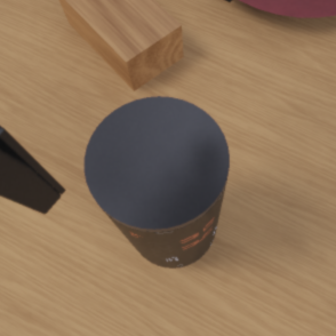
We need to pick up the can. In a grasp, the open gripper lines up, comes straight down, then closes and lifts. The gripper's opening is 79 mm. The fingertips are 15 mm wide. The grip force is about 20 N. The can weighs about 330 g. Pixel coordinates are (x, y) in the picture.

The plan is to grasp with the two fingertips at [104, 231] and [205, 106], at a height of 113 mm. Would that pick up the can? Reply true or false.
true
